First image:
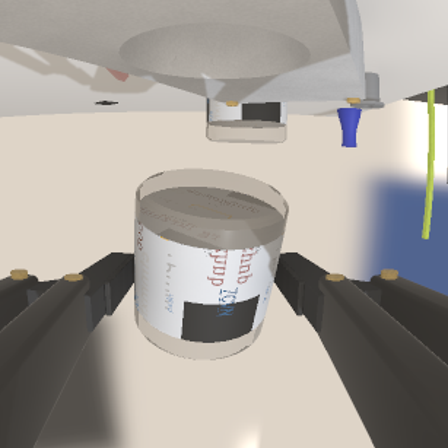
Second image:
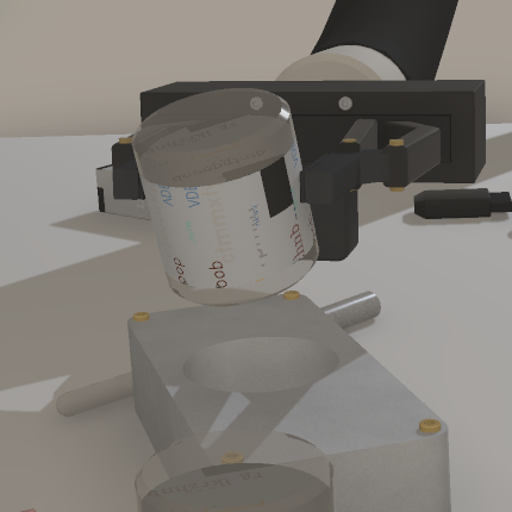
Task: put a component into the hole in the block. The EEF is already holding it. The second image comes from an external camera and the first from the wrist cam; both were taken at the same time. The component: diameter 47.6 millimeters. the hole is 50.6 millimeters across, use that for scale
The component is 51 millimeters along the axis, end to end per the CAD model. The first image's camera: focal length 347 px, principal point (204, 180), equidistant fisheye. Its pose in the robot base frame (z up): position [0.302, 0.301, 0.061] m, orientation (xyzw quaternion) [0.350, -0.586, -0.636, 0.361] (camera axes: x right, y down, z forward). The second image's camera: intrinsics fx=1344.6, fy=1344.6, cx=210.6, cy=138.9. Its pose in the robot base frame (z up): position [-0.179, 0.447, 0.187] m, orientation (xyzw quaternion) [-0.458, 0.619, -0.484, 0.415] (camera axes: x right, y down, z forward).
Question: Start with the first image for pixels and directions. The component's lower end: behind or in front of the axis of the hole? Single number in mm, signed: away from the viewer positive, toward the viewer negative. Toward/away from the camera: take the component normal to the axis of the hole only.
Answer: 15.5
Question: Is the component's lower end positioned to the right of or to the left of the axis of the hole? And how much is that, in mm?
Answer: 0.5 mm right
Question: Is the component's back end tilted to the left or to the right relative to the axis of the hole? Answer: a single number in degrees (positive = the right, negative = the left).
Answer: -4.8
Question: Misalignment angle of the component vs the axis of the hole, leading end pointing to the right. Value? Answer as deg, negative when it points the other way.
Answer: 4.8
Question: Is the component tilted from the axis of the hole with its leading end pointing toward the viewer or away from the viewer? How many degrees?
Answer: 14.2° toward
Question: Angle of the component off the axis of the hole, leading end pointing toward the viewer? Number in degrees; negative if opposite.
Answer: 14.2
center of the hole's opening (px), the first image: (214, 57)
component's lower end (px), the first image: (213, 189)
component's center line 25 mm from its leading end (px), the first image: (205, 259)
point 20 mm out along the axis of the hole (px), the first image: (213, 131)
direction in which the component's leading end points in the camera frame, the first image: [0.10, -0.94, -0.31]
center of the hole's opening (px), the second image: (260, 363)
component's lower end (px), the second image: (243, 268)
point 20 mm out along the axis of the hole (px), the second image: (256, 303)
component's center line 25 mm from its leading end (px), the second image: (227, 196)
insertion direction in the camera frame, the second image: [0.07, 0.98, 0.19]
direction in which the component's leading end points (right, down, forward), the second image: [0.21, 0.90, 0.39]
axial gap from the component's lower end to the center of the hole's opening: 36.6 mm
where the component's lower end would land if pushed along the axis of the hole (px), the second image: (251, 380)
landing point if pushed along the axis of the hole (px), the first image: (216, 71)
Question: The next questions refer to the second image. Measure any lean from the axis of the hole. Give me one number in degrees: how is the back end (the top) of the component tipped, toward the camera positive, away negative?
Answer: +12.6°
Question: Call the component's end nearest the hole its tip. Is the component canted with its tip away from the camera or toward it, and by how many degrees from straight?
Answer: Tip away from the camera, 12.6°
